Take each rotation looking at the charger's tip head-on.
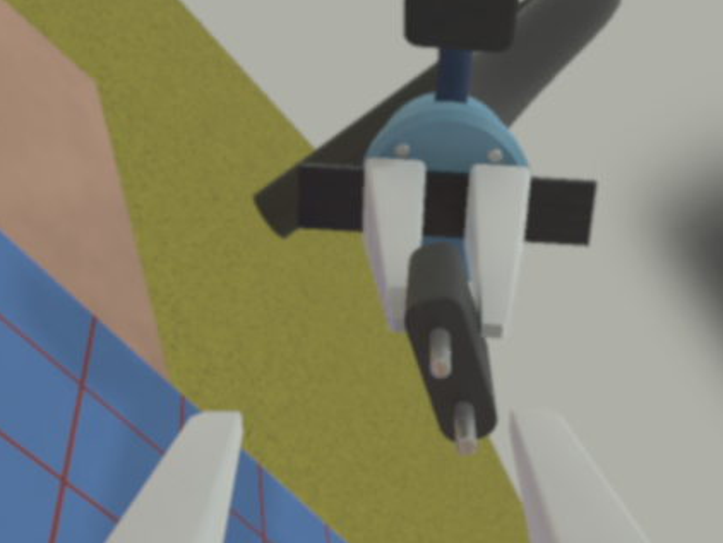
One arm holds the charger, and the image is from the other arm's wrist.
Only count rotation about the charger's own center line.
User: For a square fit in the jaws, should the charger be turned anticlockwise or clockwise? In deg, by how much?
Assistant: 20.9 degrees clockwise
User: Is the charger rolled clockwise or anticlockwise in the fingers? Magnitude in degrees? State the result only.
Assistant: 20.9 degrees anticlockwise
